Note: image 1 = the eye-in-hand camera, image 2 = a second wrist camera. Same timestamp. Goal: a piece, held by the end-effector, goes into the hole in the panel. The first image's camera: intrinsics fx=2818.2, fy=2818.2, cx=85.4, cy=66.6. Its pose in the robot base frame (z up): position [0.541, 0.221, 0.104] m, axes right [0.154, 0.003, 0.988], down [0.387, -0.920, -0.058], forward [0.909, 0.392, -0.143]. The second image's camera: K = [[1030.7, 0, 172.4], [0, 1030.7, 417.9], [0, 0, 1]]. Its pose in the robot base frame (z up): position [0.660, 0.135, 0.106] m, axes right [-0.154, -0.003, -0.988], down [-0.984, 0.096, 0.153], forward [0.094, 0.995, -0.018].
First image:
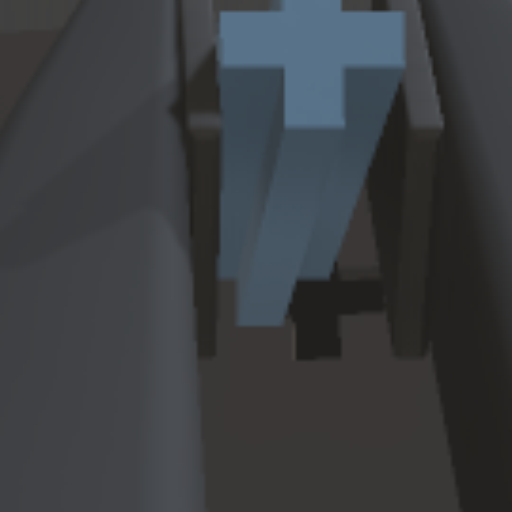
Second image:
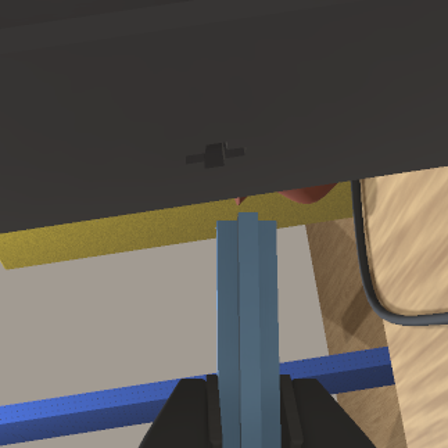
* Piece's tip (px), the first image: [258, 257]
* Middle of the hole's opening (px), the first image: [314, 292]
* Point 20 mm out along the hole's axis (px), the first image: [286, 196]
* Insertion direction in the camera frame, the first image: [0.15, 0.34, 0.93]
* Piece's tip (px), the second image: [245, 223]
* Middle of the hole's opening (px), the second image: [215, 155]
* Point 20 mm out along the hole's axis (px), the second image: [238, 291]
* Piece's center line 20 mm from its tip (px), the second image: [247, 362]
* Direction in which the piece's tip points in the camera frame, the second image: [0.00, -0.98, 0.19]
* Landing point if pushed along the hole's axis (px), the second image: [233, 150]
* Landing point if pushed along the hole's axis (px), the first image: [274, 306]
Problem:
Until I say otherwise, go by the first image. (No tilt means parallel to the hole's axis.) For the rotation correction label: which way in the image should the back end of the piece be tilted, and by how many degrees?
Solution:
Left, 8°
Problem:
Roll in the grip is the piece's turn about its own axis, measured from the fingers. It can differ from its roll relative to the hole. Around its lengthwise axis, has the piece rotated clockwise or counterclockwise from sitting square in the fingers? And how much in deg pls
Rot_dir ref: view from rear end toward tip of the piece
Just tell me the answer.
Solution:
0 deg
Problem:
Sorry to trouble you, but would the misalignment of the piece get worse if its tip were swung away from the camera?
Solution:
Yes
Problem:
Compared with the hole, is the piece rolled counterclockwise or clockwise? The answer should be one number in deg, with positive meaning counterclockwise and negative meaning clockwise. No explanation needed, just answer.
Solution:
0
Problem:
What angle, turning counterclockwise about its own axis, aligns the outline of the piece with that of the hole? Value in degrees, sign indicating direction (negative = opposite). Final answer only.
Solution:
0
